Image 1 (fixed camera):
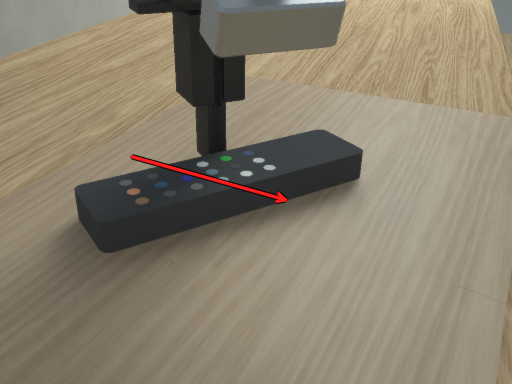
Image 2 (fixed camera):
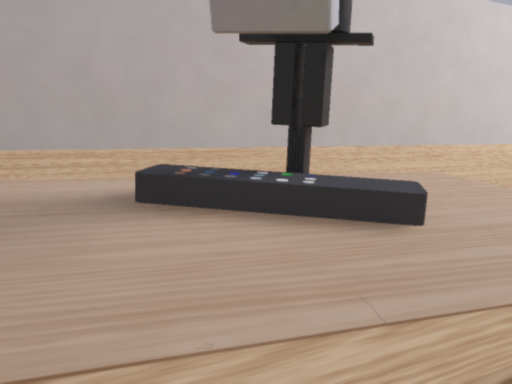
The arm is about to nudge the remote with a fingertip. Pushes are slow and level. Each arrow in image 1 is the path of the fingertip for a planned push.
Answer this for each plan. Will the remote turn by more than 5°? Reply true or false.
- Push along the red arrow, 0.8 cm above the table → true
